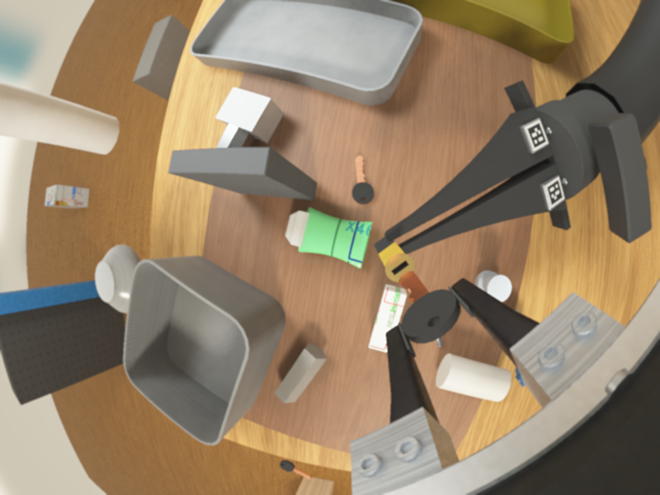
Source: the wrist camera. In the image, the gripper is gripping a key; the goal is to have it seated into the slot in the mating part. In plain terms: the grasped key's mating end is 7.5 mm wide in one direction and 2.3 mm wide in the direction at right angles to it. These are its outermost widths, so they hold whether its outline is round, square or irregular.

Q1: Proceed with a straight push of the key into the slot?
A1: Yes. It's lined up and straight, so slide it straight in.
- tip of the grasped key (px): (405, 275)
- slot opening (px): (400, 267)
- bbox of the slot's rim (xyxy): [391, 260, 409, 275]
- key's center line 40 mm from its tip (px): (437, 327)
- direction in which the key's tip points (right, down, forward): [0.02, -0.27, 0.96]
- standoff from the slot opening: 9 mm
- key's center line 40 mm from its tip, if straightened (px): (437, 327)
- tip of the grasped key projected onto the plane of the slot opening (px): (400, 267)
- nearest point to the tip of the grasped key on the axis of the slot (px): (405, 275)
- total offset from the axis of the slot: 0 mm
